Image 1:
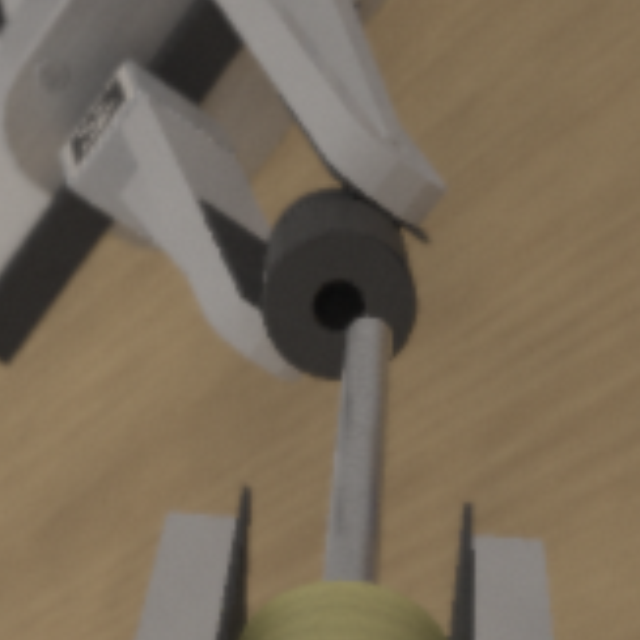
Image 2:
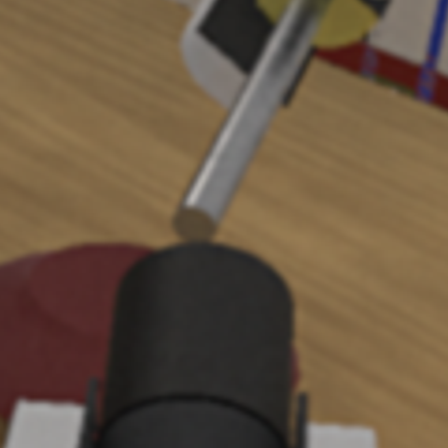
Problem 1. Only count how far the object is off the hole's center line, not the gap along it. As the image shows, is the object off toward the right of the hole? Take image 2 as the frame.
No
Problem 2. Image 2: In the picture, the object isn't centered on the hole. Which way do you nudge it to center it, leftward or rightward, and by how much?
Rightward, 1 mm
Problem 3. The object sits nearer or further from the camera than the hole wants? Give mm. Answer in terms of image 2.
Further, 2 mm.
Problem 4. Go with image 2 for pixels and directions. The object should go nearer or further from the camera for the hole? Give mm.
Nearer, 2 mm.
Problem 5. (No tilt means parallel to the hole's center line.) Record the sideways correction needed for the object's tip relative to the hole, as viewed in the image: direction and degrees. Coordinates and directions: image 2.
Right, 14°
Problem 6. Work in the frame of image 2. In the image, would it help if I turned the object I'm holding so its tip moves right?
Yes
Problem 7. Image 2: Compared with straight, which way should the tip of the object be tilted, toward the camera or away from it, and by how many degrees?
Away from the camera, 6°
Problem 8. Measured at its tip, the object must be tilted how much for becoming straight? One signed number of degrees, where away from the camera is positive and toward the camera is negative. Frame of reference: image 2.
+6°
